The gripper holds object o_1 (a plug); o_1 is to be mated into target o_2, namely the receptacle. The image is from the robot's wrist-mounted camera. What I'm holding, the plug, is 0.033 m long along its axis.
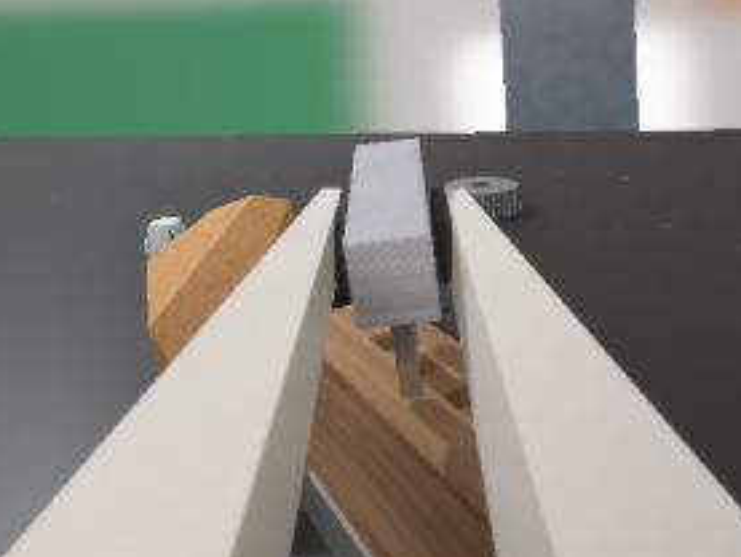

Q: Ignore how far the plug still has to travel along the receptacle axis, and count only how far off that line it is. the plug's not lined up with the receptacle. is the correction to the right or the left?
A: to the right
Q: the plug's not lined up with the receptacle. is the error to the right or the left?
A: to the left
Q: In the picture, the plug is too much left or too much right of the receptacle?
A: Too much left
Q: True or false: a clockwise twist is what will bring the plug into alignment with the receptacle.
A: False
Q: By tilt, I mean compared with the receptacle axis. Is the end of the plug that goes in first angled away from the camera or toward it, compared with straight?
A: away
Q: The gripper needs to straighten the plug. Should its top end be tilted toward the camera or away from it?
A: away
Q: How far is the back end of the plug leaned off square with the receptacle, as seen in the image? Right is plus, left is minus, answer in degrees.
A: -3°
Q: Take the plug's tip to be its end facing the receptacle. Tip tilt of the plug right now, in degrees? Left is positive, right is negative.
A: -3°
